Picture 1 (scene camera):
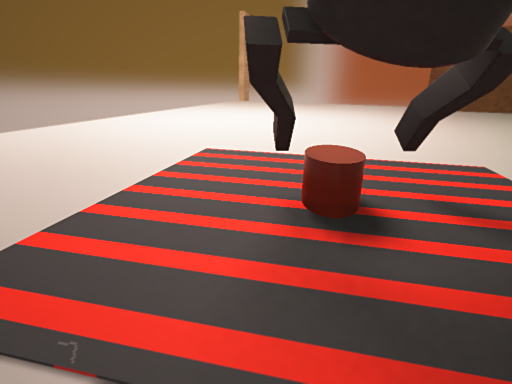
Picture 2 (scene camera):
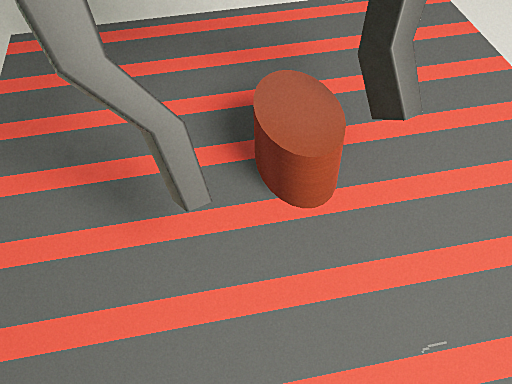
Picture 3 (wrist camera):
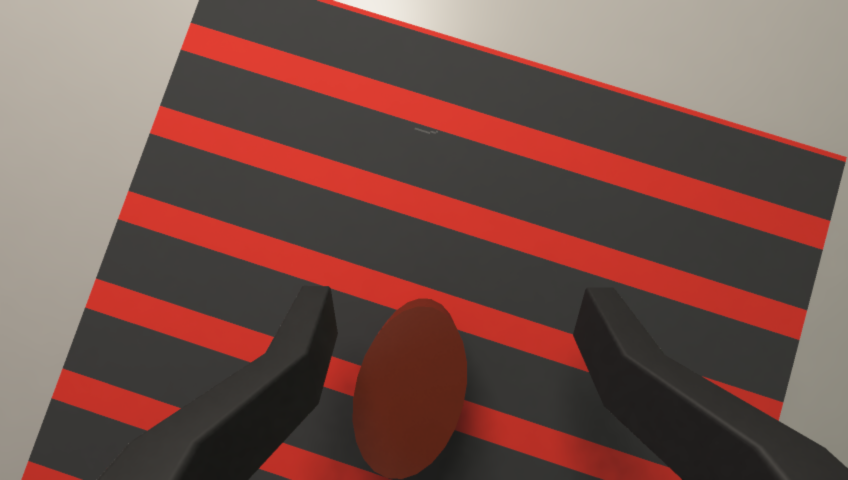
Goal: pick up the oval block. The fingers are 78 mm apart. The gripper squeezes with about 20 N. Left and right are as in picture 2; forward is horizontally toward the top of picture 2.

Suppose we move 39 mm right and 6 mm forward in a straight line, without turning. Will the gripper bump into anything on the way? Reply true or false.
false
